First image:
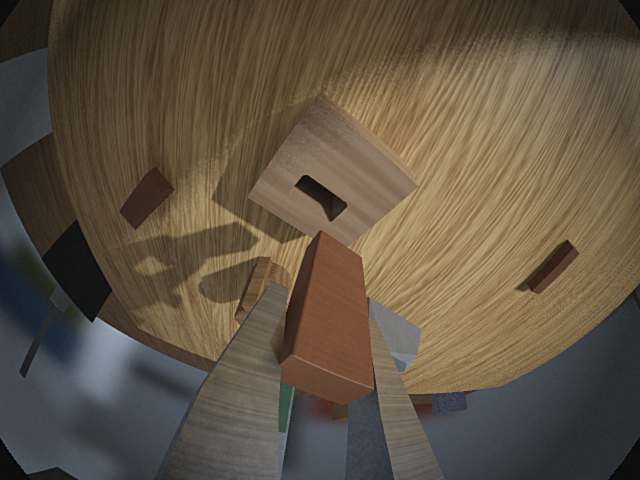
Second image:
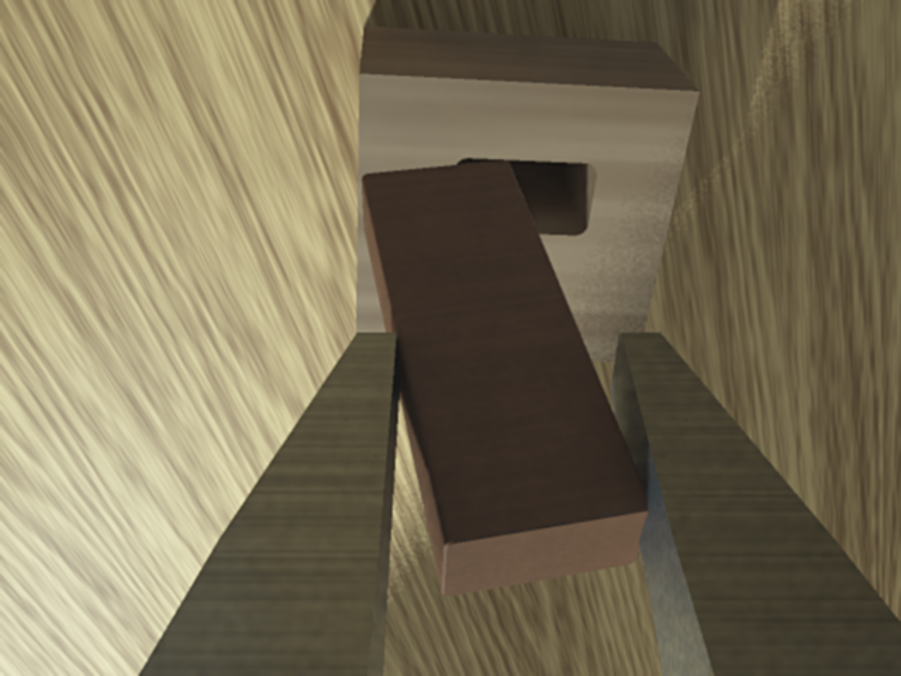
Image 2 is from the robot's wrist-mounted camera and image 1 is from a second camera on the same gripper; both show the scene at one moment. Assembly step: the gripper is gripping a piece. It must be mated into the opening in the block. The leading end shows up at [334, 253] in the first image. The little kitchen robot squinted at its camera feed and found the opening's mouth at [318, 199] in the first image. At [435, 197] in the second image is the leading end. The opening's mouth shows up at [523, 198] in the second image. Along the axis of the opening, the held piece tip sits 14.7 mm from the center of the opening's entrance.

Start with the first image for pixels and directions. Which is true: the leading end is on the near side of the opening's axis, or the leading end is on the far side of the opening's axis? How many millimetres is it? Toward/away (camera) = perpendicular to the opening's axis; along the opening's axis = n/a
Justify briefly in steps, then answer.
The first image: leading end at [334, 253], opening at [318, 199]
The second image: leading end at [435, 197], opening at [523, 198]
Let g be the gap along the axis, d the offset away from the first image's camera, and s the offset to the right in the first image
s ≈ 8.4 mm
In the first image it looks 18.1 mm out along the axis: 0.53 g + 0.84 d - 0.07 s = 18.1
In the second image it looks -3.4 mm out along the axis: 0.44 g - 0.88 d + 0.18 s = -3.4
Solving: g = 14.7 mm, d = 12.9 mm
Answer: Far side, 12.9 mm

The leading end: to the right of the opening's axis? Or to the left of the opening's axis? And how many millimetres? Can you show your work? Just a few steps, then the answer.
Leading end at [334, 253], opening at [318, 199]
Gap along the axis ≈ 14.7 mm
Pushed straight in, it lands at [336, 228]
Its miss has a component of 21.2 px right
Scale that way ≈ 2.52 px/mm
Offset = 21.2 / 2.52 = 8.4 mm
Answer: Right, 8.4 mm

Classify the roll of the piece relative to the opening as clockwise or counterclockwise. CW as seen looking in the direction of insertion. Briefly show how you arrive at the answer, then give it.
Across its leading end, its midline runs from [312, 239] to [354, 266]
Matched to the opening, that would run from [313, 237] to [353, 268]
So it's rolled about 4° counterclockwise
Answer: Counterclockwise

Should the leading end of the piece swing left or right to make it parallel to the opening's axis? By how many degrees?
Left, 1 deg

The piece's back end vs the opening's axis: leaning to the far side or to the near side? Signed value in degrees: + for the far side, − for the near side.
-16

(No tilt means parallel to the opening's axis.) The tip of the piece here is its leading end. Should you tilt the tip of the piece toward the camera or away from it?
toward

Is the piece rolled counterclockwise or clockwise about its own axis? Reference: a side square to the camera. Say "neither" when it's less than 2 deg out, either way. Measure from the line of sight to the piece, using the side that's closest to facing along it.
Clockwise
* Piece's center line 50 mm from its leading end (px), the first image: [322, 374]
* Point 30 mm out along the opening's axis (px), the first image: [307, 255]
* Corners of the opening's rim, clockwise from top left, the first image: [304, 172], [349, 204], [330, 223], [287, 194]
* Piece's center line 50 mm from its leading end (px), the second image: [538, 530]
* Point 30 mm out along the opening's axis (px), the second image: [553, 304]
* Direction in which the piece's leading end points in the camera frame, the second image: [-0.20, -0.72, 0.66]
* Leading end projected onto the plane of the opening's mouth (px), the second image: [431, 153]

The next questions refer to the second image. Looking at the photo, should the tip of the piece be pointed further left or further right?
It should be pointed further right.

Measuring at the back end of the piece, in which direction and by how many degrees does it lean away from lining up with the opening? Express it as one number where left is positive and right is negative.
-6°
